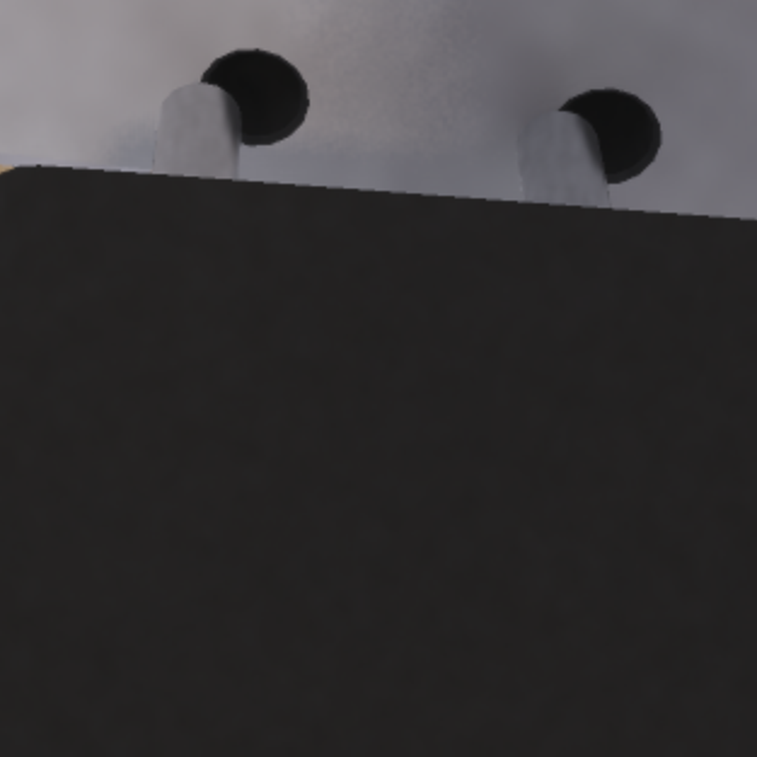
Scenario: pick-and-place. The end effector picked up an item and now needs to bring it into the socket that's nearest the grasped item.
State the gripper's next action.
Swing the item's tail end 3.9° to the left, pivoting on its tip. Shift the item 0.26 cm to the right. Then push it straight in.

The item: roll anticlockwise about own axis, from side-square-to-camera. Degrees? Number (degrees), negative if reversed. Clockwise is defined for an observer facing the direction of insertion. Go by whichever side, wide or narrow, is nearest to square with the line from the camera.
-7.9
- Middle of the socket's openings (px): (428, 117)
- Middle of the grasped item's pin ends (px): (378, 127)
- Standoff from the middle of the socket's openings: 0.17 cm
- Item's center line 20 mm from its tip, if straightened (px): (358, 353)
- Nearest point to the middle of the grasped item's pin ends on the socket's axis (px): (427, 133)
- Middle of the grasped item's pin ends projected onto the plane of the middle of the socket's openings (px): (380, 111)
